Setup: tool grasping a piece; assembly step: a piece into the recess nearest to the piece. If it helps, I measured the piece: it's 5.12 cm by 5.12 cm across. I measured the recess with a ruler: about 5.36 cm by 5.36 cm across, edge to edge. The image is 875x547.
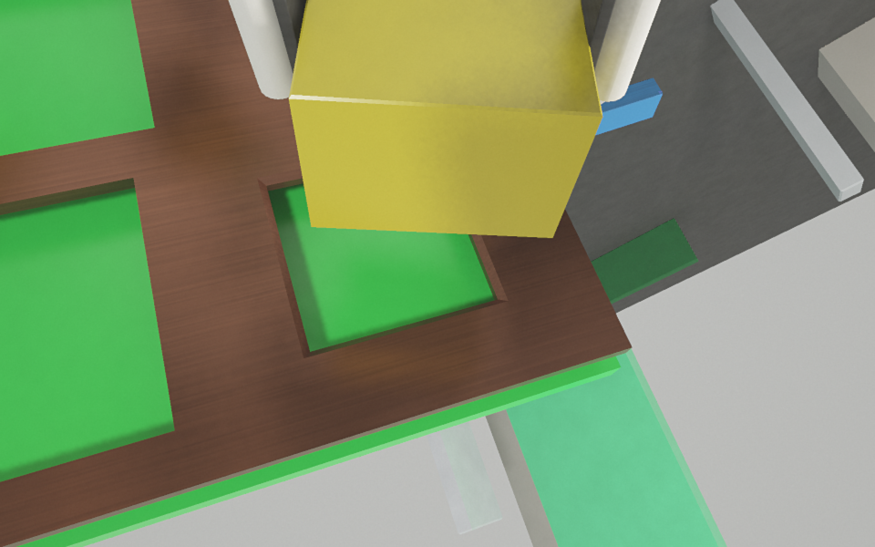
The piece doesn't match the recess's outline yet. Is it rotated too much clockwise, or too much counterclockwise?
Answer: It's rotated too much clockwise.
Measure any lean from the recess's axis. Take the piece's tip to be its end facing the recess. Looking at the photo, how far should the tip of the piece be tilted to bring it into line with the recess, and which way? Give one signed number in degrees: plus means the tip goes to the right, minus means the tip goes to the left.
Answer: -2°
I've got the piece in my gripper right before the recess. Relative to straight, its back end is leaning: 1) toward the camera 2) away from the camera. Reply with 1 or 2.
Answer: 2
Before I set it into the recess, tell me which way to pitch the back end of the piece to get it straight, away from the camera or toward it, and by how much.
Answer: Toward the camera by 5°
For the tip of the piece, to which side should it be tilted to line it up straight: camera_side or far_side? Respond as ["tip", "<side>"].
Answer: ["tip", "far_side"]
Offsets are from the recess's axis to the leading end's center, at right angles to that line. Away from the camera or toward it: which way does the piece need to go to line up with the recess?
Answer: toward
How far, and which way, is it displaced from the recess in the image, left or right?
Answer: 11.4 mm right
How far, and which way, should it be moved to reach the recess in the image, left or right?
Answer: 11.4 mm left
